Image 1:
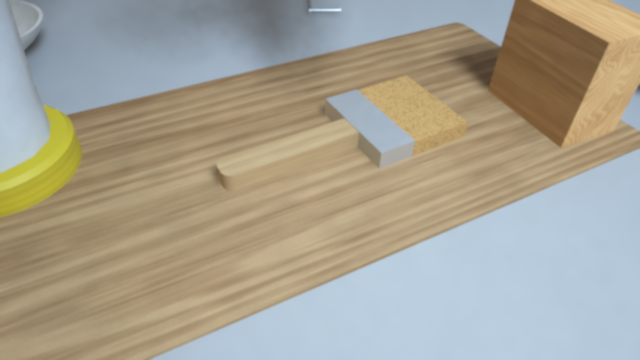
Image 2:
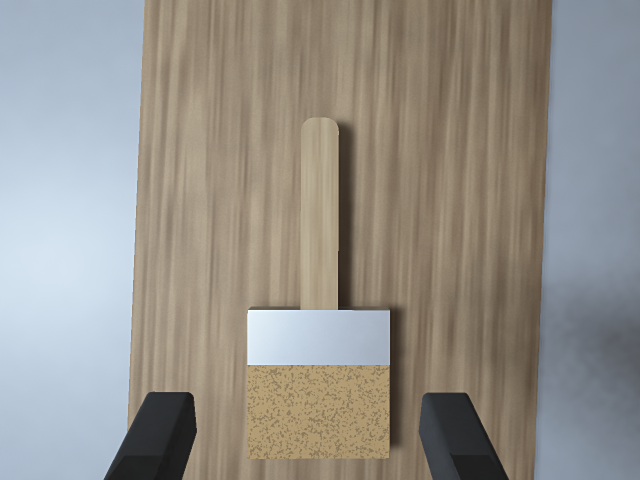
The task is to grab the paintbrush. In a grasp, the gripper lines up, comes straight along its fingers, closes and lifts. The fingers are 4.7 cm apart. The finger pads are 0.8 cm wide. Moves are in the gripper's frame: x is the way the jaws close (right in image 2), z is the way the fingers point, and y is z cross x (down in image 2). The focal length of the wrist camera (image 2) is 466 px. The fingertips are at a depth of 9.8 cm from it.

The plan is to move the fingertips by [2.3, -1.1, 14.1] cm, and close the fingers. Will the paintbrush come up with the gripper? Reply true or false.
false

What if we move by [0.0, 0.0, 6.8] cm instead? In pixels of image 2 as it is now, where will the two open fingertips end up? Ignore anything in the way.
[241, 277] and [377, 278]

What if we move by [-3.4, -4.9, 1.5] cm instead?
[29, 165] and [261, 168]
